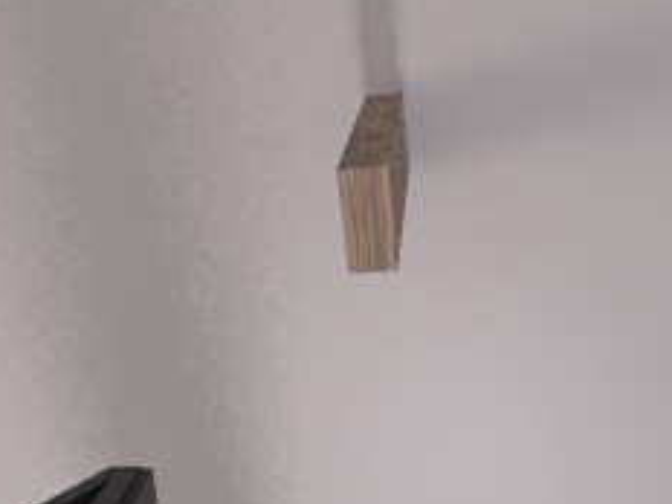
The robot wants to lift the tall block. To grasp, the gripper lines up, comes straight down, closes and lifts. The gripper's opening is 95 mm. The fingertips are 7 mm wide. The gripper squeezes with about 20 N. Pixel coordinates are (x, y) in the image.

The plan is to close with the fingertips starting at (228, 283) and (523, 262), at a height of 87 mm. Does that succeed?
No.
